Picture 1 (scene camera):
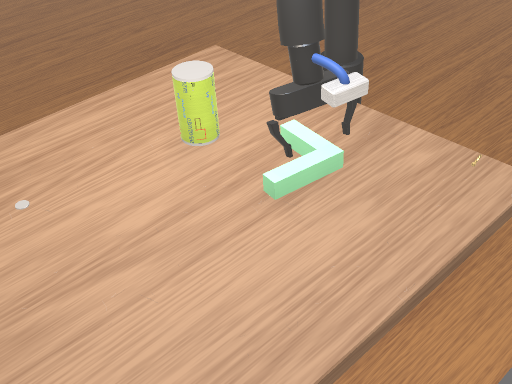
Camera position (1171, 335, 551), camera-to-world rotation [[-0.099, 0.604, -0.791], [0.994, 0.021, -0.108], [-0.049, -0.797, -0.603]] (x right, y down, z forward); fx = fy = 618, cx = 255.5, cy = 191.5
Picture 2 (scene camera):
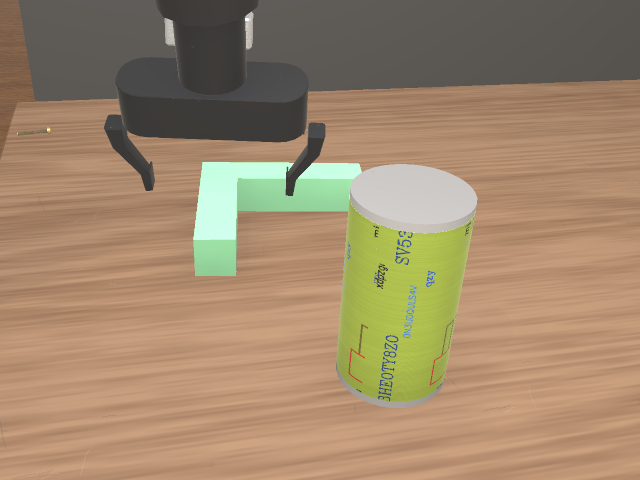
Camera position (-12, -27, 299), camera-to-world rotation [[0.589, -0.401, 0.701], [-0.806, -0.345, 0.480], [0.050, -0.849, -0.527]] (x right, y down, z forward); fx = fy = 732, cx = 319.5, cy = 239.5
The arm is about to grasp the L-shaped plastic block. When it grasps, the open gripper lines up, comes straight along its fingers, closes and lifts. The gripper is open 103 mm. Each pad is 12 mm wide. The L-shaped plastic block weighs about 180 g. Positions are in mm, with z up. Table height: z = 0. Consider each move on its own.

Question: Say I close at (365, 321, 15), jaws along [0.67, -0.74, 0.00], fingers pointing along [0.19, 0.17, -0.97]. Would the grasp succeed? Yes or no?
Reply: Yes

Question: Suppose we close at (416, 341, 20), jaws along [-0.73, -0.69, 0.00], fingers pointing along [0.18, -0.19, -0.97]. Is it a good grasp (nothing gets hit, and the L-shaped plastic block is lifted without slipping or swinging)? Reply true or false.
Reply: true

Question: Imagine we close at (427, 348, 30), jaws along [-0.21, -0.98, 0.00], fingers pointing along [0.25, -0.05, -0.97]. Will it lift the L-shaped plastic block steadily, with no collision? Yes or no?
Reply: No

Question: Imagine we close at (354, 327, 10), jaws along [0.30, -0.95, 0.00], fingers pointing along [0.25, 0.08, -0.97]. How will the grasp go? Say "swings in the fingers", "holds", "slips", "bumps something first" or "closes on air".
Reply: holds

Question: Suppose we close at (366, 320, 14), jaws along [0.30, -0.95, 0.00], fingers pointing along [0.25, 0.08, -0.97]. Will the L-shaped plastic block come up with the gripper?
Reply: Yes.

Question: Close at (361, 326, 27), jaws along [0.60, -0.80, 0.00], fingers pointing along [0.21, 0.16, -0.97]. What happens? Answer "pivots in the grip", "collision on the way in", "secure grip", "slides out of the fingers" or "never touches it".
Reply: secure grip

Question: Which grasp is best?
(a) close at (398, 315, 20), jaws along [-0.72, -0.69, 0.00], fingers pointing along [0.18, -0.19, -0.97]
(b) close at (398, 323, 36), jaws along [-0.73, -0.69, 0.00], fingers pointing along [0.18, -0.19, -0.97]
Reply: (a)
